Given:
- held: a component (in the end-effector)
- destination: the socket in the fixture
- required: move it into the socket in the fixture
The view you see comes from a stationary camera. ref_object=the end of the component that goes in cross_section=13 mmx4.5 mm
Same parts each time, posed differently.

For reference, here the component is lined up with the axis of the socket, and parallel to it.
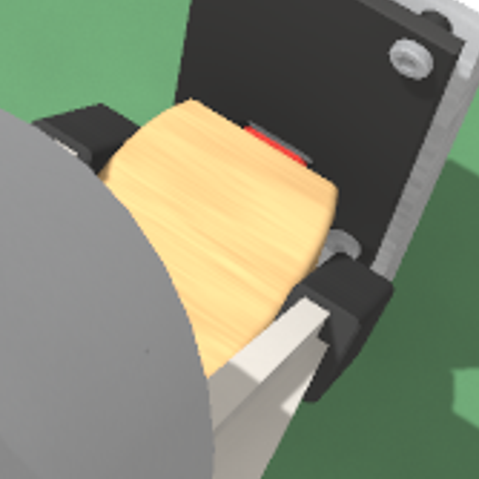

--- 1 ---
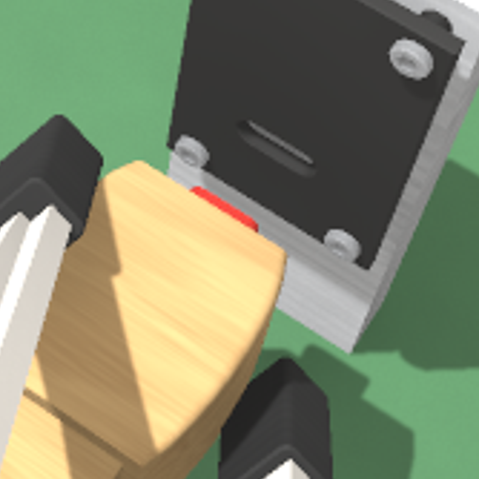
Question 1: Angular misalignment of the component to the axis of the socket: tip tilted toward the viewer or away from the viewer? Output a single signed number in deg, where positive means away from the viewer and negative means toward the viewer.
0

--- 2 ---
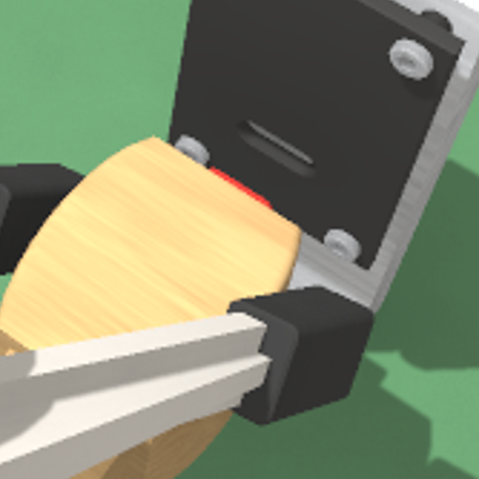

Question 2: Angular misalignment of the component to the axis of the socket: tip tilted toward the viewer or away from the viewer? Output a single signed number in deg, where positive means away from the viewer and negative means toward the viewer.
+2

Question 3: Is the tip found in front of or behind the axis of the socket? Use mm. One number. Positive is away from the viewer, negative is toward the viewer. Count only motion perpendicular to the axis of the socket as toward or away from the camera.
-2.9

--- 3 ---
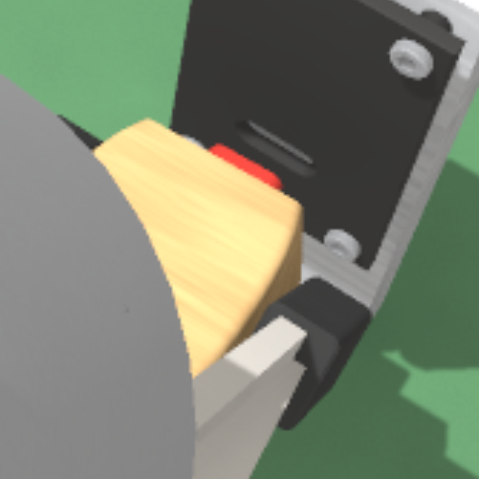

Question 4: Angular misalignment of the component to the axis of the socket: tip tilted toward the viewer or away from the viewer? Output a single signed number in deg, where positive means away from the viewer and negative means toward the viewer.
-4

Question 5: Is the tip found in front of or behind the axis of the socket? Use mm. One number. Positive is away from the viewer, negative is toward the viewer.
-12.2
